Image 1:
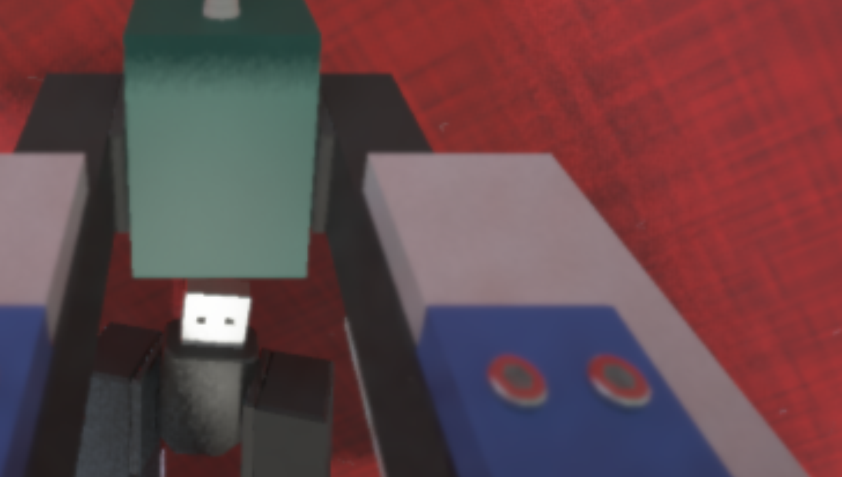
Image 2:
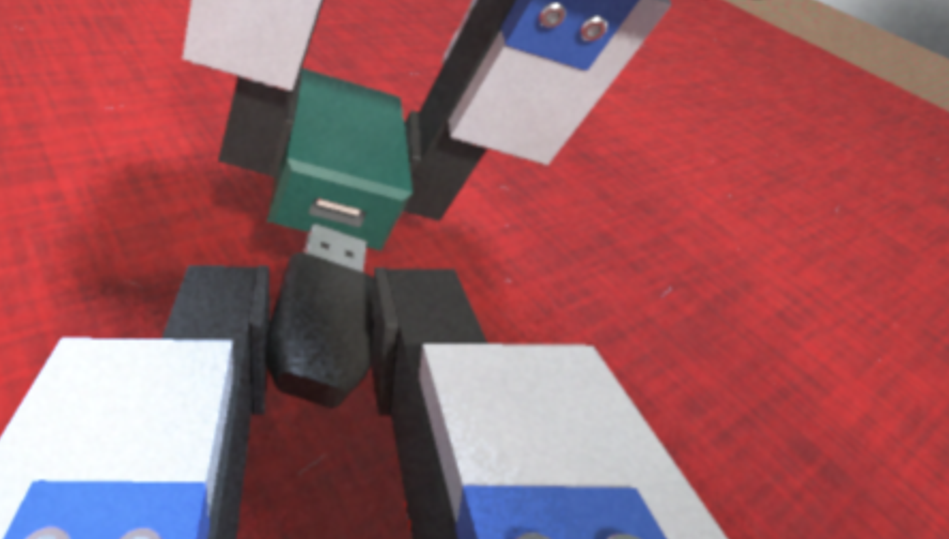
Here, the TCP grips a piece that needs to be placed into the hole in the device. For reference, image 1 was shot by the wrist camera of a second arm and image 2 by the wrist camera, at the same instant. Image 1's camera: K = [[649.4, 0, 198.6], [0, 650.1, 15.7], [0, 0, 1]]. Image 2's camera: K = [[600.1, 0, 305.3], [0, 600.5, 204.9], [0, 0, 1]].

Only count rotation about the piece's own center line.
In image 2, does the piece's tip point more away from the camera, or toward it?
away
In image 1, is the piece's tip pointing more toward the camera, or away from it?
toward
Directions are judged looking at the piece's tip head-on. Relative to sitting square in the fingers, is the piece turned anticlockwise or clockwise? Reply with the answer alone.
anticlockwise
